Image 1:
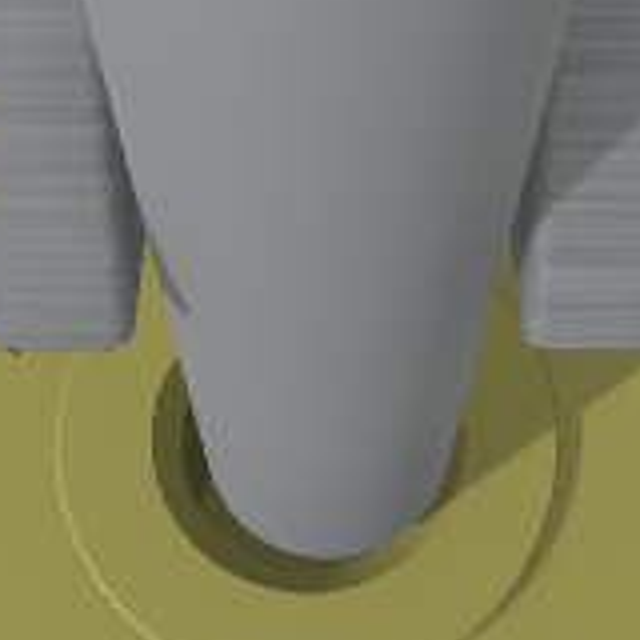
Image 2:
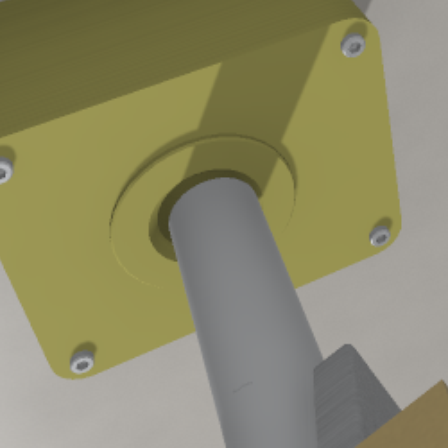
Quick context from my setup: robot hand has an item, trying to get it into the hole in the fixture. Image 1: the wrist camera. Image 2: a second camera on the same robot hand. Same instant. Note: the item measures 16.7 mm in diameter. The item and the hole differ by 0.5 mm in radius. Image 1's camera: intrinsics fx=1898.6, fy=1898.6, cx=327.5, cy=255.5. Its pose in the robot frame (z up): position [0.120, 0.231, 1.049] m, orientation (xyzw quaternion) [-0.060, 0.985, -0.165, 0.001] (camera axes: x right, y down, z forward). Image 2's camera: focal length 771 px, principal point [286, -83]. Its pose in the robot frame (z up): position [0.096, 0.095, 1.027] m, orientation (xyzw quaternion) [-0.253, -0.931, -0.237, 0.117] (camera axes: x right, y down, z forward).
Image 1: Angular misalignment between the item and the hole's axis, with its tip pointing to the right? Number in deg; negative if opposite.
+1.0
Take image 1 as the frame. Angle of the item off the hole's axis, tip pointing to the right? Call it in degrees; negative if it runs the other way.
+1.0
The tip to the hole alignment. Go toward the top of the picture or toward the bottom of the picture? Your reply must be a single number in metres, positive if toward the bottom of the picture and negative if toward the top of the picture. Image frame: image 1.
0.000
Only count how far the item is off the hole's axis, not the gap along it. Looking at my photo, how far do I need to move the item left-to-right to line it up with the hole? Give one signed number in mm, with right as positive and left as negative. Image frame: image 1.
-1 mm
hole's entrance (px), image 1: [308, 435]
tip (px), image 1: [327, 437]
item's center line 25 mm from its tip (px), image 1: [327, 332]
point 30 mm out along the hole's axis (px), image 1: [313, 303]
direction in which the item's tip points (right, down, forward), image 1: [0.00, 0.32, 0.95]
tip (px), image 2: [214, 214]
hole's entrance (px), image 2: [207, 217]
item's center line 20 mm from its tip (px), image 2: [244, 305]
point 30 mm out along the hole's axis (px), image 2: [257, 361]
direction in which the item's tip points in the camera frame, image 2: [-0.32, -0.39, 0.86]
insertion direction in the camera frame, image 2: [-0.34, -0.38, 0.86]
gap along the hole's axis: 0.000 m
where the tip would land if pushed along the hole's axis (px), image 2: [213, 213]
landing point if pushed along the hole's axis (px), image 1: [327, 438]
